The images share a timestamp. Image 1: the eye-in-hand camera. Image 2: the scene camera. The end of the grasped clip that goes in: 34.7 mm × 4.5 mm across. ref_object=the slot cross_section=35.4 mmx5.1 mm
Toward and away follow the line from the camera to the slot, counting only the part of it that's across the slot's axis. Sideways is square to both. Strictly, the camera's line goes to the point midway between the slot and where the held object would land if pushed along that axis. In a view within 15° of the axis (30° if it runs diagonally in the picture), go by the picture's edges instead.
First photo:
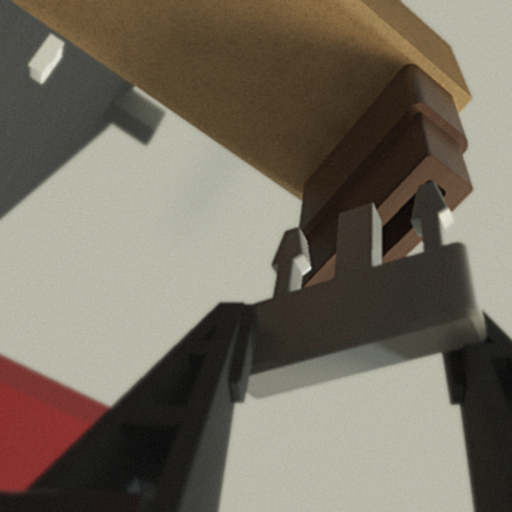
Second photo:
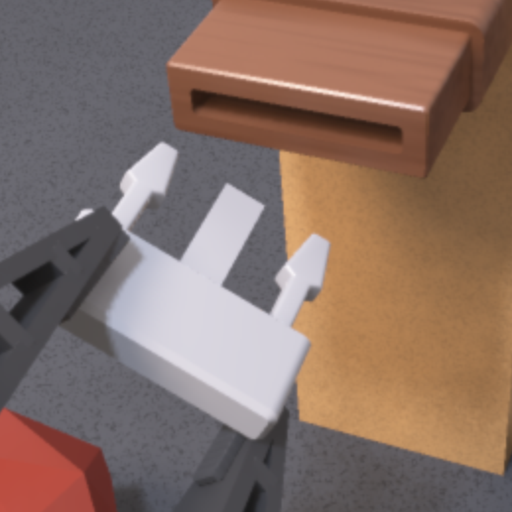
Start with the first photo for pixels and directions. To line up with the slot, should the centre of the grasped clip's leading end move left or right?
Right
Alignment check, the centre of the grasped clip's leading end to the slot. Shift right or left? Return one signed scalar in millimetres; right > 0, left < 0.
4
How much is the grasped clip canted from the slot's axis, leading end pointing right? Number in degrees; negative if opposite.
1.8
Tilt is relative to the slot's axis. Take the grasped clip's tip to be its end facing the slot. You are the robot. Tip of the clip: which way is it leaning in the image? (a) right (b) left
a
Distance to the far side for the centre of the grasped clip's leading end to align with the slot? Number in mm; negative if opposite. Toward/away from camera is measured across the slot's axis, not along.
12
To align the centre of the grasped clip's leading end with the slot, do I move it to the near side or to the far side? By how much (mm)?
Far side, 12 mm
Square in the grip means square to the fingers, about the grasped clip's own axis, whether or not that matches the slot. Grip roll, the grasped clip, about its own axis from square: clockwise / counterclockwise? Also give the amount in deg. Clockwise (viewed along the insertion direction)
Counterclockwise, 23.1°
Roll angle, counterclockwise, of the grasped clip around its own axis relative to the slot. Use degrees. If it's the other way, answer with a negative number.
-28.6
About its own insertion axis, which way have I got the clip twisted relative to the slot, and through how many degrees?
Clockwise, through 28.6 degrees.
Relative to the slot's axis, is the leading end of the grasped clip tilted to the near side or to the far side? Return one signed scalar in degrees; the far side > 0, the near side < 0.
-4.3
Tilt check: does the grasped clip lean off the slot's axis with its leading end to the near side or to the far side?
Near side
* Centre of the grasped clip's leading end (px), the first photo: [360, 215]
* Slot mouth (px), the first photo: [381, 243]
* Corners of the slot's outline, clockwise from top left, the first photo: [429, 178], [448, 192], [339, 300], [321, 289]
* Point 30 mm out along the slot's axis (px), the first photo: [387, 334]
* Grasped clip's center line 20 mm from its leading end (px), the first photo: [358, 282]
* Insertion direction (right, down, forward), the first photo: [0.01, -0.61, 0.80]
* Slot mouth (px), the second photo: [293, 120]
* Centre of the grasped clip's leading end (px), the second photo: [241, 201]
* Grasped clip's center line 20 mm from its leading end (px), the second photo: [195, 280]
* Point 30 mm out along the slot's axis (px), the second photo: [212, 239]
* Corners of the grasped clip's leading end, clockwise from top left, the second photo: [161, 141], [332, 243], [319, 260], [151, 159]
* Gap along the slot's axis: 8 mm
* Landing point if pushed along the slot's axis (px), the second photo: [262, 170]
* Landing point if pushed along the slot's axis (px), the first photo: [359, 194]
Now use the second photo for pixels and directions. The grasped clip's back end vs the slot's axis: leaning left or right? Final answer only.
Right
